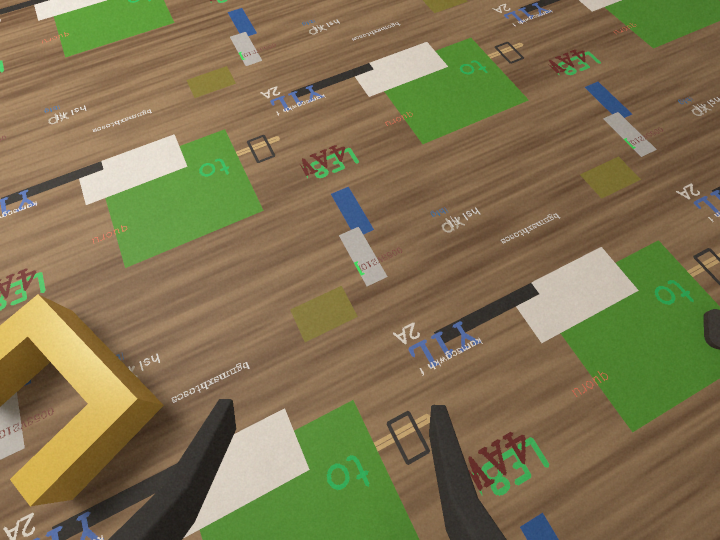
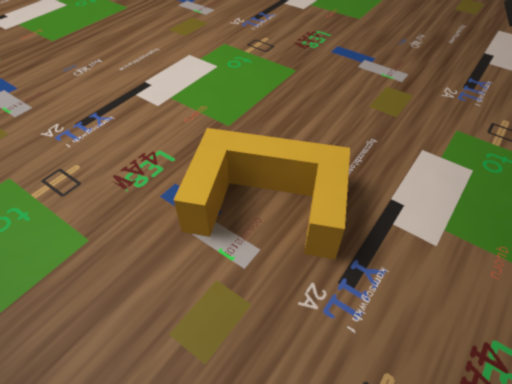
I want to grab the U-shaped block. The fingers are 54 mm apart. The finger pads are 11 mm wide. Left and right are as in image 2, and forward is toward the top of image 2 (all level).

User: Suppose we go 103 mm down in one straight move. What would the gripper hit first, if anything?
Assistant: The table
